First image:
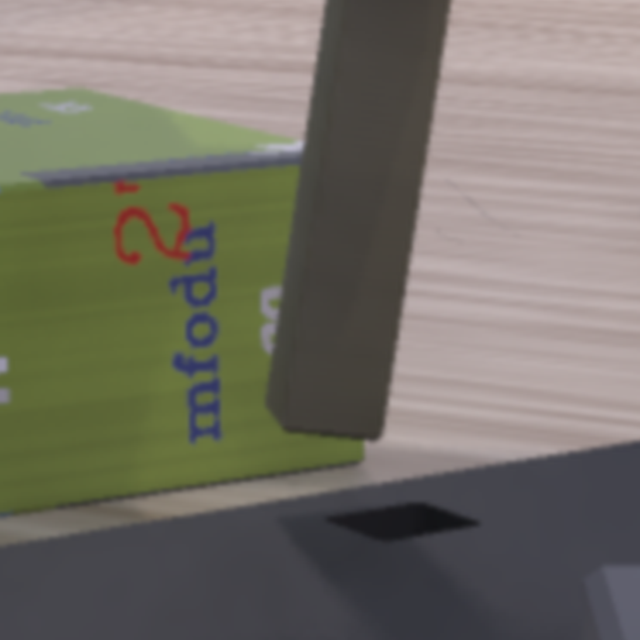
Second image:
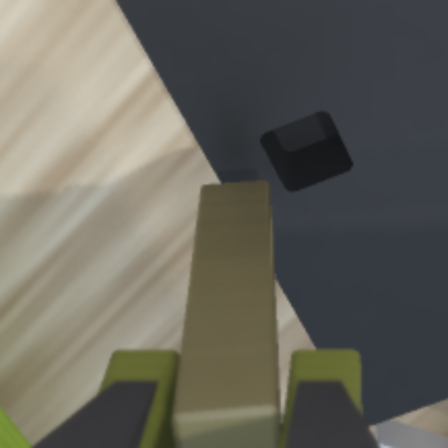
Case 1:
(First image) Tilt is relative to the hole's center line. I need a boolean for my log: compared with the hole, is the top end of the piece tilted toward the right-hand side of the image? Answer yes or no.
yes
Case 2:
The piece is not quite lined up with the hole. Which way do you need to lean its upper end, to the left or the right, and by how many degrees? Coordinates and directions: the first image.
To the left, 9.8°
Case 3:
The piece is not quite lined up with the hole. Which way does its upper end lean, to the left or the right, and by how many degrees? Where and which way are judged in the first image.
To the right, 9.8°
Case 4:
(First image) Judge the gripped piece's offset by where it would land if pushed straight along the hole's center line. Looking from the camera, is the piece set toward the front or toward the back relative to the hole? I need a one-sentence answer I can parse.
It is set toward the back.
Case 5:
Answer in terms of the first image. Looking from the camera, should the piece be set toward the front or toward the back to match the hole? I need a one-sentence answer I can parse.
It should be set toward the front.
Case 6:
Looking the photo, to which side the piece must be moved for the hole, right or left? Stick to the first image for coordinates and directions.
Right
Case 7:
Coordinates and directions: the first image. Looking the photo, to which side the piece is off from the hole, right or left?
Left
